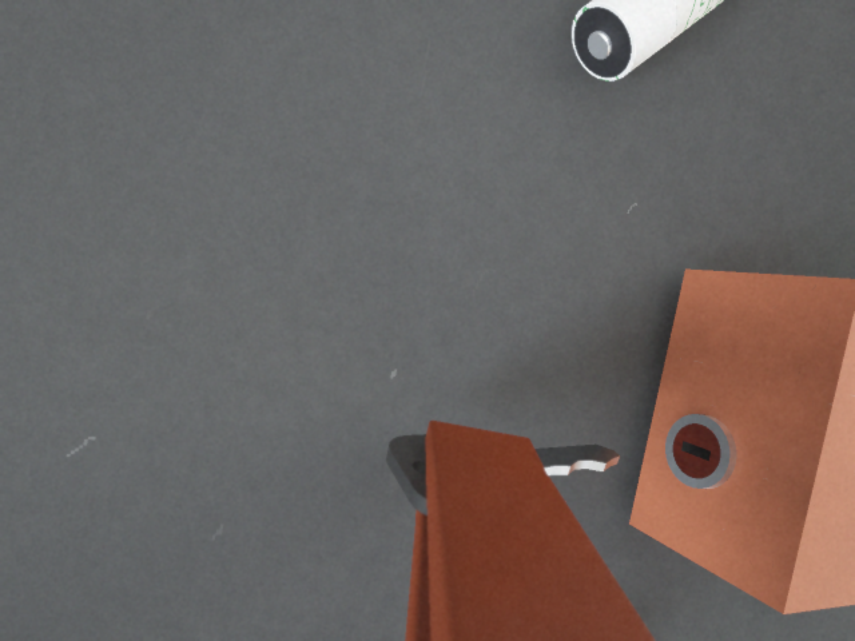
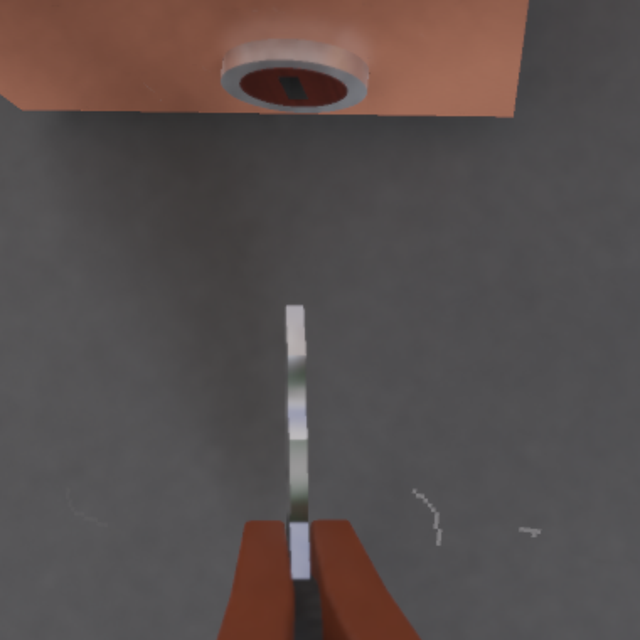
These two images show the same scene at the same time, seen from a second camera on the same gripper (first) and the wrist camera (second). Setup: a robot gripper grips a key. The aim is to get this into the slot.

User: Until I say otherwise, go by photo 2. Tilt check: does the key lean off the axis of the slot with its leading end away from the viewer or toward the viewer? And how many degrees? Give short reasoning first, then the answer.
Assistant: Leading end at (293, 307)
30 mm back along its center line: (298, 551)
If it were straight, that would be at (270, 549)
The difference has a component of 0.7 px toward the viewer
At about 1.05 px/mm, that's 0.7 / 1.05 = 0.7 mm
Its back end leans asin(0.7 / 30) = 1° that way, so its leading end points away from the viewer
Answer: 1 degree away
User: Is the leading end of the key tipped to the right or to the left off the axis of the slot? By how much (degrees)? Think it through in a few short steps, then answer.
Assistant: Leading end at (293, 307)
30 mm back along its center line: (298, 551)
If it were straight, that would be at (270, 549)
The difference has a component of 27.6 px to the right
At about 8.19 px/mm, that's 27.6 / 8.19 = 3.4 mm
Its back end leans asin(3.4 / 30) = 7° that way, so its leading end points to the left
Answer: 7 degrees left
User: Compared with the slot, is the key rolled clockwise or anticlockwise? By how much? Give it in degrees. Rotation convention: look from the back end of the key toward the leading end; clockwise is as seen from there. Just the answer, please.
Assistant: 15 degrees clockwise
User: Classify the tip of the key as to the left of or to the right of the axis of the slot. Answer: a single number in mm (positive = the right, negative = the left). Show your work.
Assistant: Leading end at (293, 307), slot at (293, 88)
Gap along the axis ≈ 28.0 mm
Pushed straight in, it lands at (315, 87)
Its miss has a component of 21.6 px to the right
Scale that way ≈ 7.91 px/mm
Offset = 21.6 / 7.91 = 2.7 mm
Answer: 2.7
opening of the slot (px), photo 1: (695, 450)
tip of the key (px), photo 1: (615, 456)
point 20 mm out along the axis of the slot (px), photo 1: (640, 446)
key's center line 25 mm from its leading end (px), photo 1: (528, 464)
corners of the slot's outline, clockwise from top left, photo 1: (683, 440), (711, 451), (708, 461), (681, 450)
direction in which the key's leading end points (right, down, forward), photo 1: [0.89, 0.04, 0.45]
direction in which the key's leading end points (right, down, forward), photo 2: [-0.01, -1.00, 0.08]
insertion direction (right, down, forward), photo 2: [0.10, -0.99, 0.05]
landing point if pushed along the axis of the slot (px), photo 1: (694, 461)
